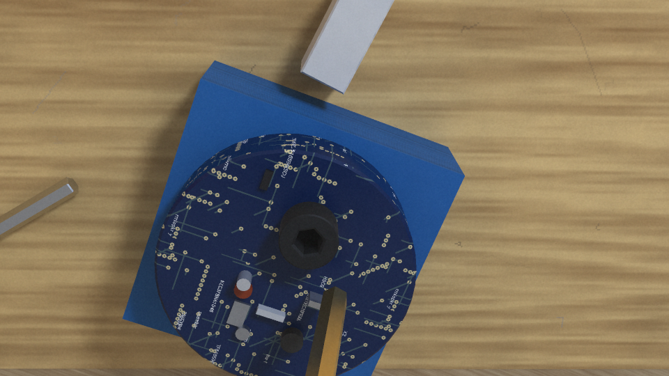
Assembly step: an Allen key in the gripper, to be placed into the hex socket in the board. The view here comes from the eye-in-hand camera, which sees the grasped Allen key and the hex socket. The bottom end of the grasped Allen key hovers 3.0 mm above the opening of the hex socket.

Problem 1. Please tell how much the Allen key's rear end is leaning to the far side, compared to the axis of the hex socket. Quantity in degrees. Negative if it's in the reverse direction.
+3
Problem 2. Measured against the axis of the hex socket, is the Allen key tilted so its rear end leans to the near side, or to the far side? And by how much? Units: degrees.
far side, 3°
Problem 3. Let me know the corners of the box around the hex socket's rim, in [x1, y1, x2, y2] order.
[294, 230, 322, 255]
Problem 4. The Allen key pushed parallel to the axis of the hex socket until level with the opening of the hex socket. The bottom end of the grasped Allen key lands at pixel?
[335, 292]
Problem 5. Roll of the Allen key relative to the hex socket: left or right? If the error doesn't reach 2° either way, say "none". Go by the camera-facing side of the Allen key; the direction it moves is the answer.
left
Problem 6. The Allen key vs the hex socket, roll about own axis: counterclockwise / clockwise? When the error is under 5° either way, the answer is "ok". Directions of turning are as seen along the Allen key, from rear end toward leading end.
counterclockwise
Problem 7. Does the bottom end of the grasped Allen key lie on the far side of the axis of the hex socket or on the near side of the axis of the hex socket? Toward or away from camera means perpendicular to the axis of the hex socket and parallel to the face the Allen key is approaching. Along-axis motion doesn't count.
far side
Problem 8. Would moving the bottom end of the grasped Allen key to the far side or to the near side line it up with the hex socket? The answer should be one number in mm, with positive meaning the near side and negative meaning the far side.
+17
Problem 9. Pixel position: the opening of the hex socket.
[308, 242]
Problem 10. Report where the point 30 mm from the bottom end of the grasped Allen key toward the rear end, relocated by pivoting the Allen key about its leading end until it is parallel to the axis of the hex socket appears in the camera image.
[338, 351]
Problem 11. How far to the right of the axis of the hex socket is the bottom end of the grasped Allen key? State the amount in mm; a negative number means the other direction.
+8
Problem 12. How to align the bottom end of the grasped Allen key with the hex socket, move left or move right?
left
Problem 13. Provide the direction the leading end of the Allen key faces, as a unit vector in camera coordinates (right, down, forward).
[0.10, -0.39, 0.92]
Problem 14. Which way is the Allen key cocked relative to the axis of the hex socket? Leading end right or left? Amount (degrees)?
right, 7°
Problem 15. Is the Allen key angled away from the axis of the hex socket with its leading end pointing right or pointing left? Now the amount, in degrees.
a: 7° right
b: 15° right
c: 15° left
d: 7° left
a
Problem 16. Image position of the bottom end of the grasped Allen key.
[335, 296]
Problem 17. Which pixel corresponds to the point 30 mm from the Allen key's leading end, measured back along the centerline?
[324, 356]
